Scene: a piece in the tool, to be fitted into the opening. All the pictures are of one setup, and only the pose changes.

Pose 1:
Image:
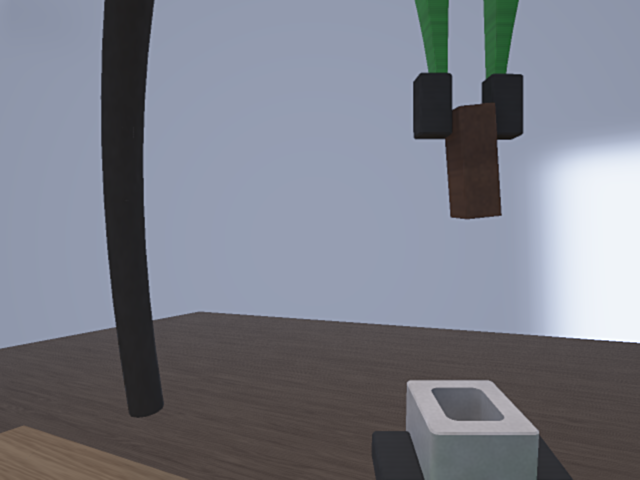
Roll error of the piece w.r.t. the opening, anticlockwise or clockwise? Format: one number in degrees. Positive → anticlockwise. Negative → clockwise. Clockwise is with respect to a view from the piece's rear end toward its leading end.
3

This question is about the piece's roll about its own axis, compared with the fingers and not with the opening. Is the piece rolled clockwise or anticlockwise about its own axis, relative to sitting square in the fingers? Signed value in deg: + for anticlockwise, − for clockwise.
-1

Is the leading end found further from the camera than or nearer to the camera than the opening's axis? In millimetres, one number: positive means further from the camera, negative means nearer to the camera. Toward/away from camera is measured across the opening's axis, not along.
32

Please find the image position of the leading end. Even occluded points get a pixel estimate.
[474, 216]

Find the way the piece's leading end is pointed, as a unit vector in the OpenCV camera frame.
[0.10, 0.99, 0.10]

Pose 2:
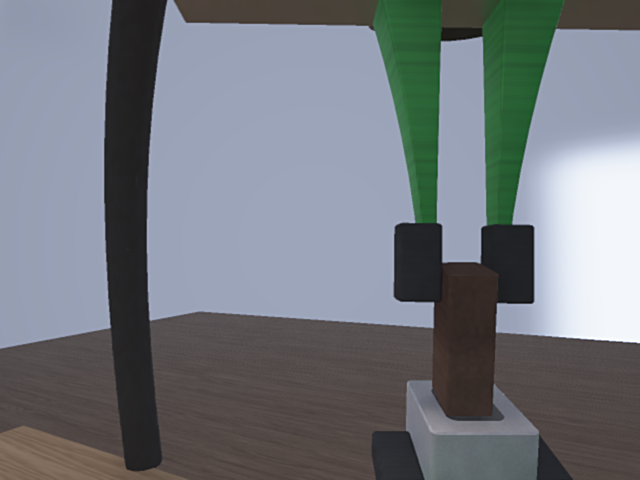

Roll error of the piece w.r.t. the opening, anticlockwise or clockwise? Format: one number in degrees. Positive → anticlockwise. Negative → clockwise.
-2

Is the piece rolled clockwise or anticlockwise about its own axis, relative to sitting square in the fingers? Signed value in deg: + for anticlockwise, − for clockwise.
-2

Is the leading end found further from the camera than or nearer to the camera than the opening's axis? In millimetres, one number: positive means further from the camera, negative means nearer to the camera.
-2

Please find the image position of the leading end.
[460, 399]

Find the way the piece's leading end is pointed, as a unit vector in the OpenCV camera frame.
[0.02, 0.99, 0.14]
